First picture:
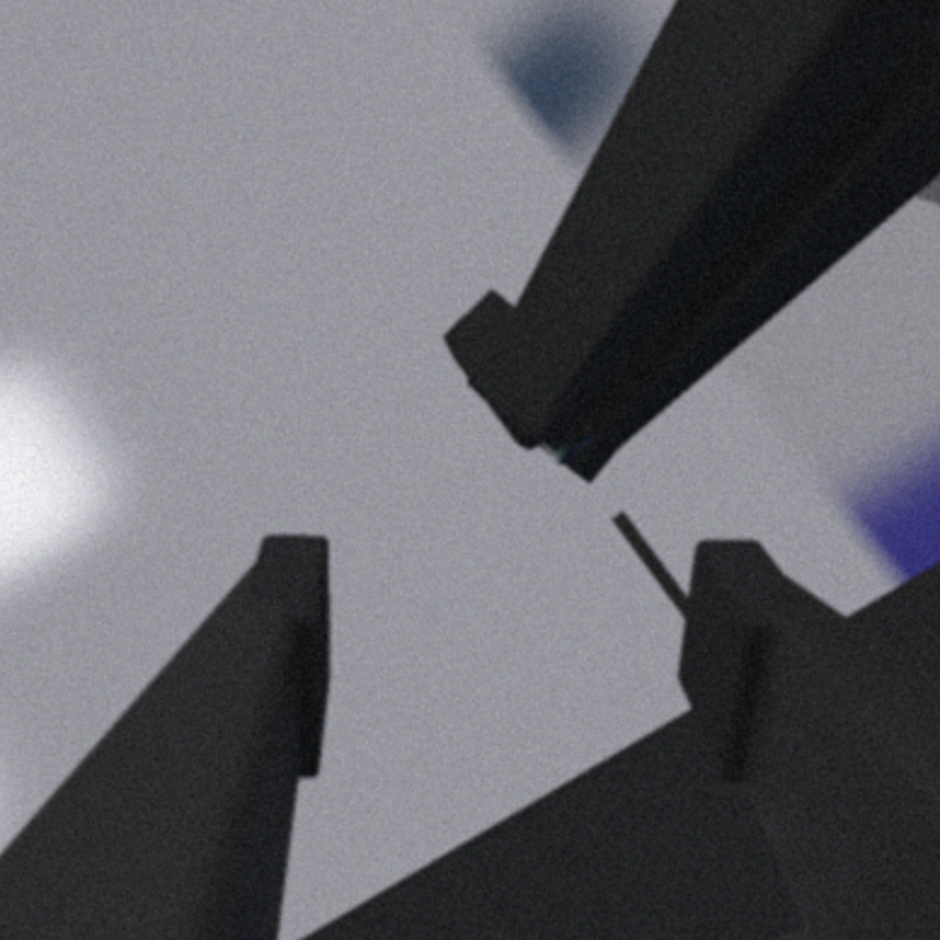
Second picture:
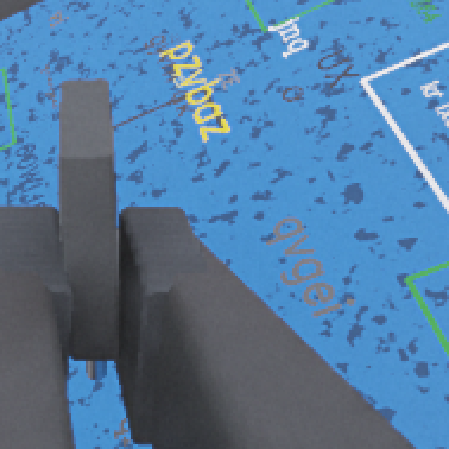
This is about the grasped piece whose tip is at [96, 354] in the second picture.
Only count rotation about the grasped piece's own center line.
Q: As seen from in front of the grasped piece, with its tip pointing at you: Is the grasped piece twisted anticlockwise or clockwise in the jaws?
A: Anticlockwise

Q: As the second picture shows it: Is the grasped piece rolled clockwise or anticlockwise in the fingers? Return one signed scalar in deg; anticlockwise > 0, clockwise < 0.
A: -5

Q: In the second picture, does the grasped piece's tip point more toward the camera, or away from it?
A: Away
